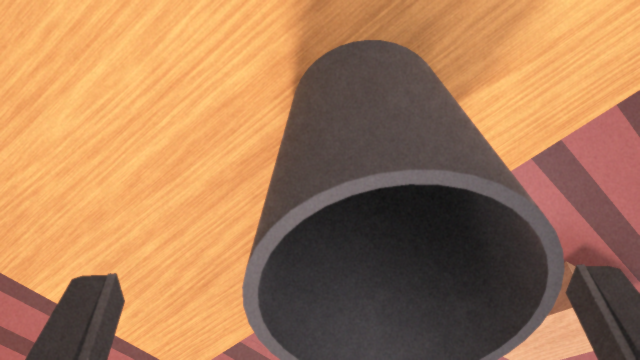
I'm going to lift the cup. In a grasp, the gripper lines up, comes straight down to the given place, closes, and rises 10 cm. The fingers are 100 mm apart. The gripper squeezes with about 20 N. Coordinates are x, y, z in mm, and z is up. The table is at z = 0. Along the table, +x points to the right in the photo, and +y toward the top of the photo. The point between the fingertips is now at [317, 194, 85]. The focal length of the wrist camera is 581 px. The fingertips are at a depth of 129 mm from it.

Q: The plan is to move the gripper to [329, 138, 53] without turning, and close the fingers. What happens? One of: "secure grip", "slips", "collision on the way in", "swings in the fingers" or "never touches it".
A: never touches it
